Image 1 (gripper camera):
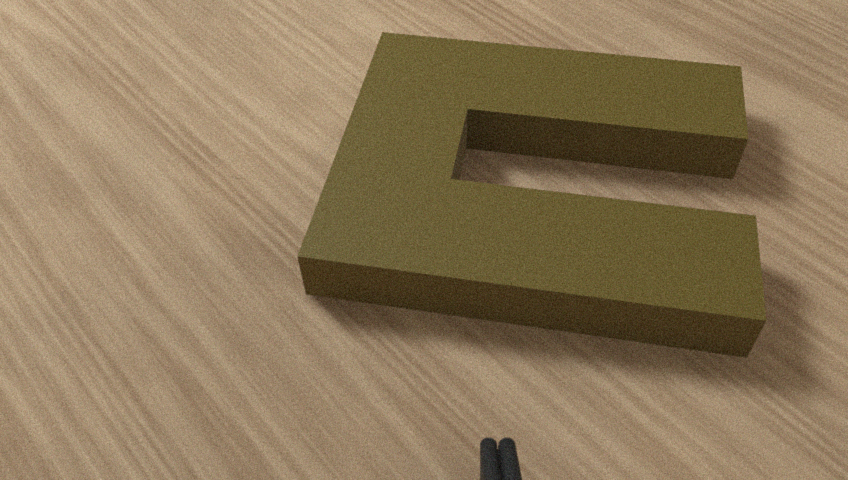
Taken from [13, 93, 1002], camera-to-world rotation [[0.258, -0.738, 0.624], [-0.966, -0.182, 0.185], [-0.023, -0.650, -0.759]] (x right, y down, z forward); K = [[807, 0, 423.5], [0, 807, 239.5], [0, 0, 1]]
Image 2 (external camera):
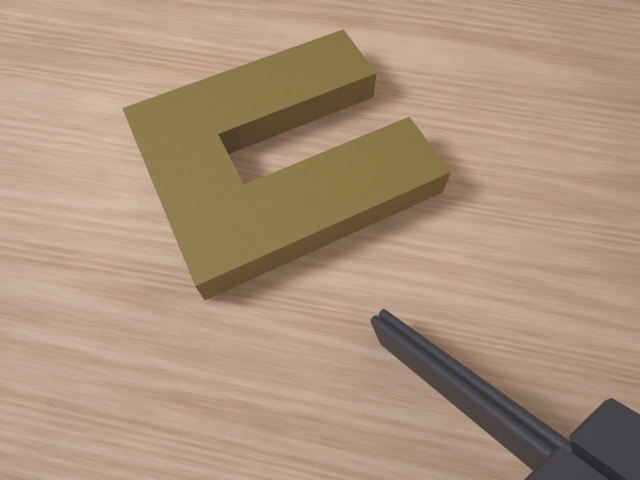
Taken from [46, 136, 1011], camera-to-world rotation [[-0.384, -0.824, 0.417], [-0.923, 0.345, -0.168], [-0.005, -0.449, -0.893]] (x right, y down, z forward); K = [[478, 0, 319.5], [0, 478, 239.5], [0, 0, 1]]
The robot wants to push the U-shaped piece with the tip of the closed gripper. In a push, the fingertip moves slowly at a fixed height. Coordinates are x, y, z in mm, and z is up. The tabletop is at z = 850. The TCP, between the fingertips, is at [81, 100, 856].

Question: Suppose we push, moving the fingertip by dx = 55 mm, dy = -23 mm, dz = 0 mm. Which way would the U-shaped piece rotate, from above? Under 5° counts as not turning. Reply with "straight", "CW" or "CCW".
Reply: CCW

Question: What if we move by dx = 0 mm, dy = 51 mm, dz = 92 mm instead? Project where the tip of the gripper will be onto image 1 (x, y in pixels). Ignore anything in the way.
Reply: [106, 22]
